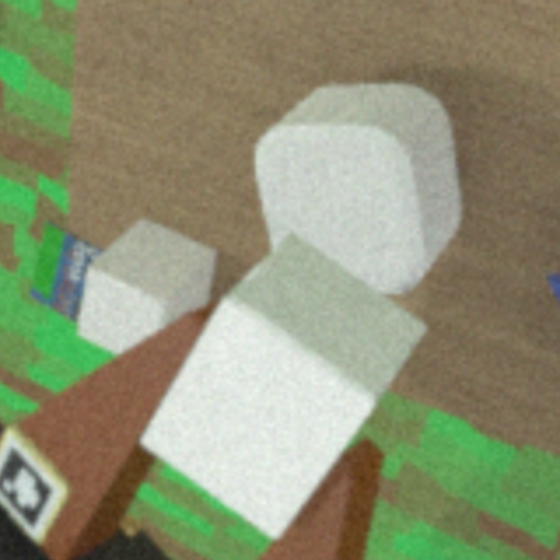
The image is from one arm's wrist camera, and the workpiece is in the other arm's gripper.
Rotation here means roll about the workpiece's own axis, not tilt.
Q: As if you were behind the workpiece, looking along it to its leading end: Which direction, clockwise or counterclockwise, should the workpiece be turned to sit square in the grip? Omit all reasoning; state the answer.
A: counterclockwise
